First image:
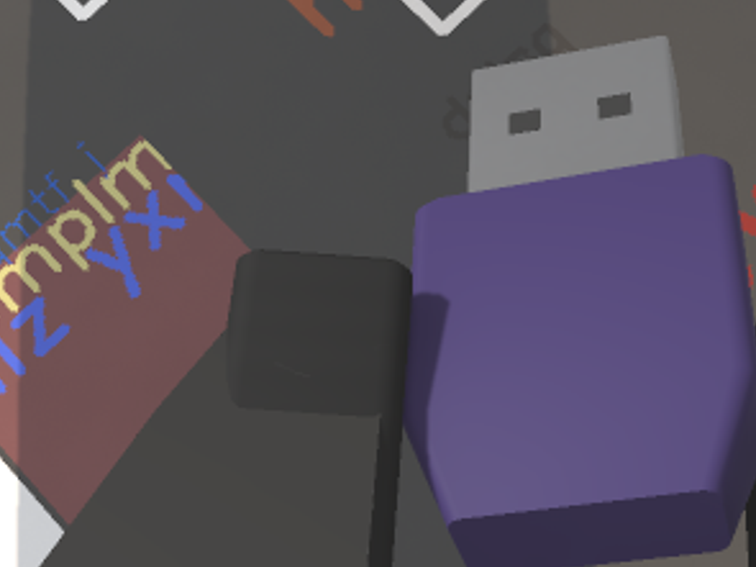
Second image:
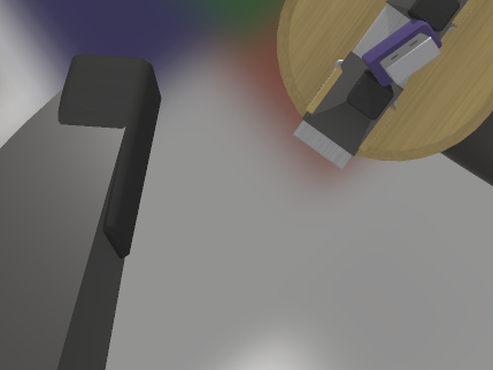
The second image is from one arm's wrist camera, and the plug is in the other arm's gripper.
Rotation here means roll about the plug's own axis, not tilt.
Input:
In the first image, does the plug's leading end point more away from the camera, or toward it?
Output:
away
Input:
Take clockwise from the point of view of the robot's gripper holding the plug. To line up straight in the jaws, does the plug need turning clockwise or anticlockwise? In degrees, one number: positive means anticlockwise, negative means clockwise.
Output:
-18.5
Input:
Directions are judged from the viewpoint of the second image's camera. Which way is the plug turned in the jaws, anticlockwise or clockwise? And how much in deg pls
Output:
18.5° clockwise
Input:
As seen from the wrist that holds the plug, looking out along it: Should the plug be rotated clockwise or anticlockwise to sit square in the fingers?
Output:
clockwise
